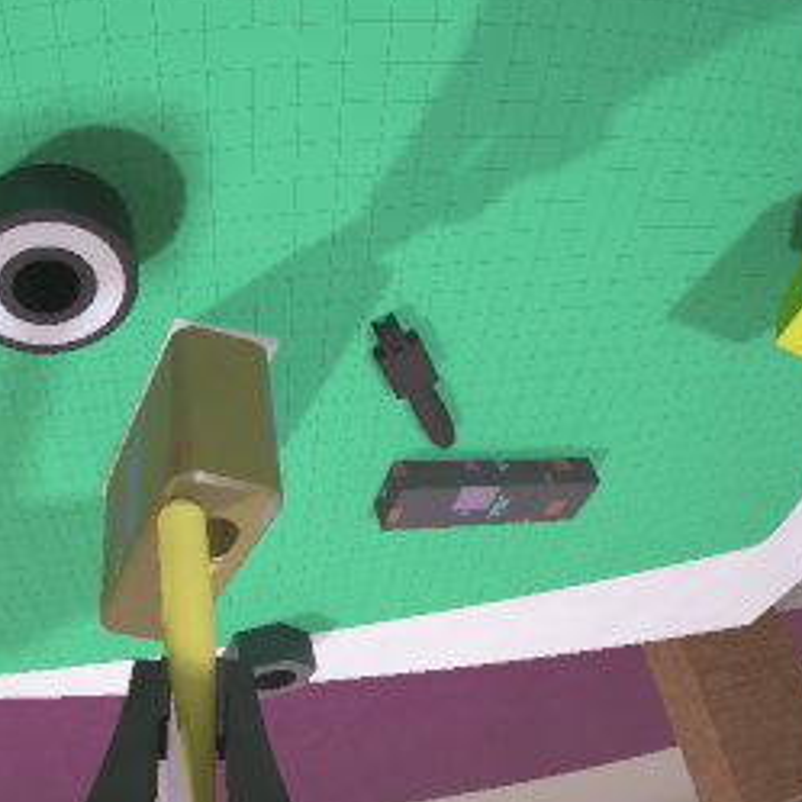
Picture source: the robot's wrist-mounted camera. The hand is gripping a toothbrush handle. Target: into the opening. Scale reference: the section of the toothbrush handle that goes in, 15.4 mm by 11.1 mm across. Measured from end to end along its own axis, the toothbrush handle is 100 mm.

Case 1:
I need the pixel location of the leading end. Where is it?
(181, 510)
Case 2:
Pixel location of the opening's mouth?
(208, 538)
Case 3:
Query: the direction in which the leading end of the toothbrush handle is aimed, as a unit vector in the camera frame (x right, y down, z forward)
[-0.09, -0.77, 0.63]
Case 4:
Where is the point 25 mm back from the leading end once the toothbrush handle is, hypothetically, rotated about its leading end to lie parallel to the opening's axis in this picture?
(182, 598)
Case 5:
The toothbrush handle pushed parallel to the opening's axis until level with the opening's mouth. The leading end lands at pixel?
(181, 506)
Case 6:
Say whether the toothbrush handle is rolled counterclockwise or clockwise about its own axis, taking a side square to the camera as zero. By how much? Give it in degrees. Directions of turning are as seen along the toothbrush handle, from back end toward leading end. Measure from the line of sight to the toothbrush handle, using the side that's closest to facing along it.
Clockwise, 1°
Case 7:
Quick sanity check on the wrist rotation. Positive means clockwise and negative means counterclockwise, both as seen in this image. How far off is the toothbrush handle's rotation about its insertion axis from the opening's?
-20°
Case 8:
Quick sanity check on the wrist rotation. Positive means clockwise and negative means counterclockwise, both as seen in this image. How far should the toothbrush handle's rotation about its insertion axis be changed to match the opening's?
20°
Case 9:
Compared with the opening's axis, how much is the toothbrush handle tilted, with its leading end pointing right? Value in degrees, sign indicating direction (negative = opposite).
-3
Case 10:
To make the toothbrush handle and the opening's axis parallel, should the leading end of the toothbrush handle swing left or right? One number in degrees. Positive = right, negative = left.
+3
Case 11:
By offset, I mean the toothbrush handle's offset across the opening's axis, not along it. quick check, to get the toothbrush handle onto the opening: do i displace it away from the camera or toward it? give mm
away from the camera, 14 mm
